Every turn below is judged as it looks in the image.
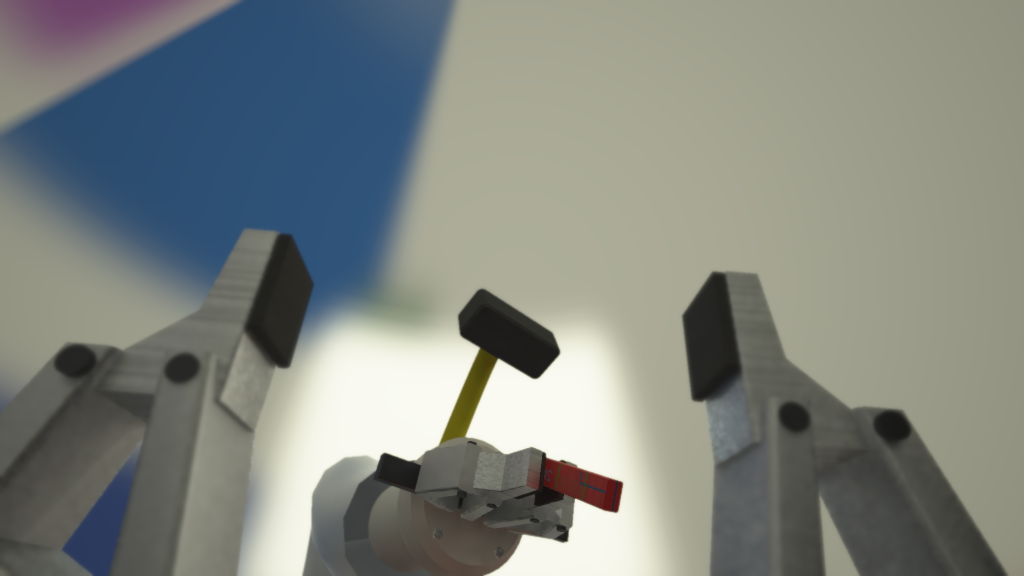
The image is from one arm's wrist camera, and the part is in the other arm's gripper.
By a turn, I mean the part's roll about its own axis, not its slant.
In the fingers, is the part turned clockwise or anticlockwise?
Anticlockwise
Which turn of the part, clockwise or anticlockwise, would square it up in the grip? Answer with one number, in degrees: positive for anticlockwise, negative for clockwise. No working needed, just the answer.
-8
